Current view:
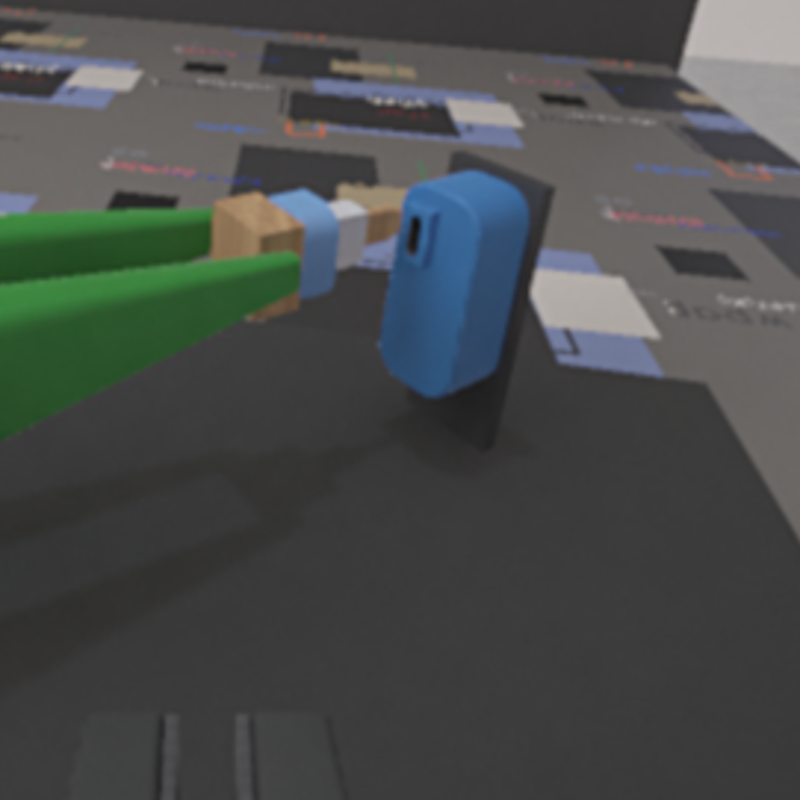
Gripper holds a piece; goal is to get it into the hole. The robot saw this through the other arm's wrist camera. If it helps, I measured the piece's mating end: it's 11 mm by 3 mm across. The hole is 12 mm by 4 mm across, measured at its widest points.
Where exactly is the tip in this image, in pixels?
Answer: x=399, y=220
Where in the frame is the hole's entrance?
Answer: x=414, y=235
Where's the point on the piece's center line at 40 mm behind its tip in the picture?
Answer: x=281, y=249
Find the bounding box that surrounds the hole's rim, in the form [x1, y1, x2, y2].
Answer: [406, 215, 421, 255]
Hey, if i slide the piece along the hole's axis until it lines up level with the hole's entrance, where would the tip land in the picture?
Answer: x=399, y=220
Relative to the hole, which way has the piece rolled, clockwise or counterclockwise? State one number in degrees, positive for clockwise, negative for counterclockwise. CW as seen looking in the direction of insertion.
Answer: 0
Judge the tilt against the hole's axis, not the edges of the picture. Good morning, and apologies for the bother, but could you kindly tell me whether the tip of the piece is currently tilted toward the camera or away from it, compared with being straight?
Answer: Toward
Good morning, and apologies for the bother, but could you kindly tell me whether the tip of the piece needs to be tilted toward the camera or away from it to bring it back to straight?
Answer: Away
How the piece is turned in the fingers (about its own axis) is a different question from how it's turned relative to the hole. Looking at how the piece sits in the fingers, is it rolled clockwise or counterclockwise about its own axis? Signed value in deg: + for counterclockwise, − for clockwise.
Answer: 0
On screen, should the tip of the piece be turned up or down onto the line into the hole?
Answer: up
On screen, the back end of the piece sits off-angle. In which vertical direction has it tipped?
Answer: Up
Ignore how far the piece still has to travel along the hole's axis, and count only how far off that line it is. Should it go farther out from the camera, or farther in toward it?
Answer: Farther in toward the camera, 3.4 mm.
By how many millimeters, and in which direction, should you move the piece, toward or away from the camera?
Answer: 3.4 mm toward the camera
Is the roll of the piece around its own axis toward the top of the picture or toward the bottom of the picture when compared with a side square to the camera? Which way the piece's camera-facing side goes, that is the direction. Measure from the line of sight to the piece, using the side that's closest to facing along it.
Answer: Down
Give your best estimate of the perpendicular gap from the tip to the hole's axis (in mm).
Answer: 6.3 mm
